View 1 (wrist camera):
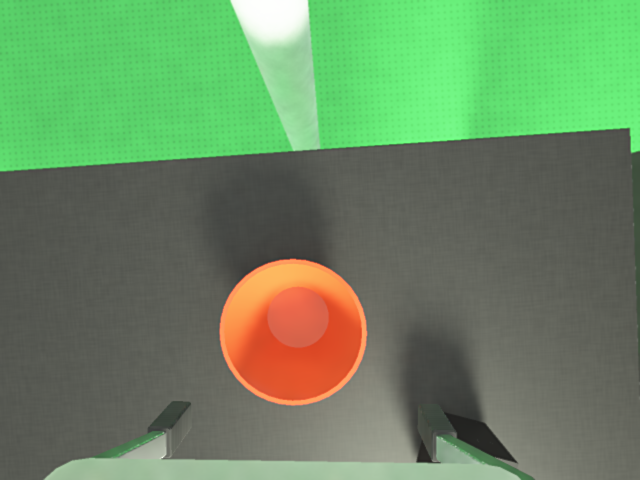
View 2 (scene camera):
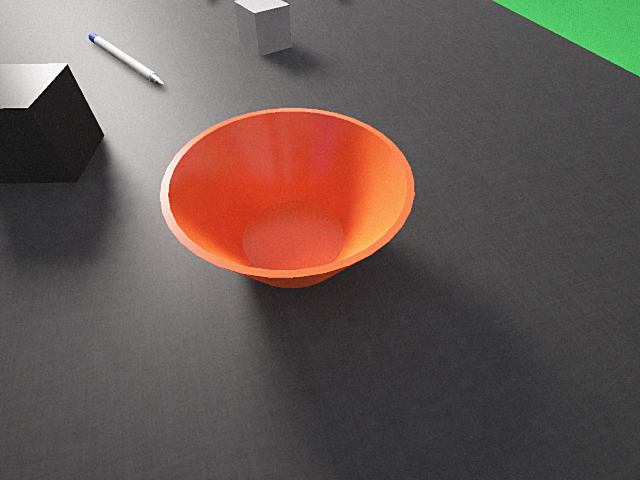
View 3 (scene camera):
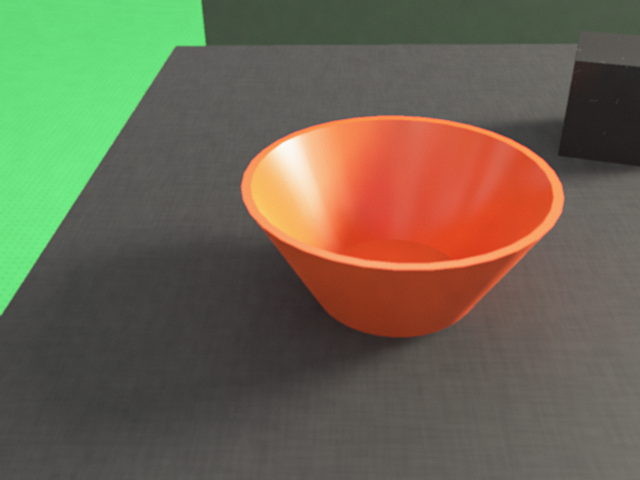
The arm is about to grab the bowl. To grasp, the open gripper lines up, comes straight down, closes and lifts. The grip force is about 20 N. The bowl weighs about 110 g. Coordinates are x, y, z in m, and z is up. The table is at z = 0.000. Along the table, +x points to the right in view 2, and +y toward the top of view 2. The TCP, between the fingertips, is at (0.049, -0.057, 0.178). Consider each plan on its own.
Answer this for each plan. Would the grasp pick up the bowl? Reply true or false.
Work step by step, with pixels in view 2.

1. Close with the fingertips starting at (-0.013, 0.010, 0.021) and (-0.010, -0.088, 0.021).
Open fingertips: (177, 152) and (133, 276)
Their height above the table: 0.021 m
Way in: clear.
Between the pads: nothing. They close 0.011 m to the side of it.
Answer: false

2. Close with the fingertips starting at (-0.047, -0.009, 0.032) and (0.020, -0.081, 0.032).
Open fingertips: (106, 157) and (191, 252)
Their height above the table: 0.032 m
Way in: a finger hits the bowl at (172, 229).
Answer: false
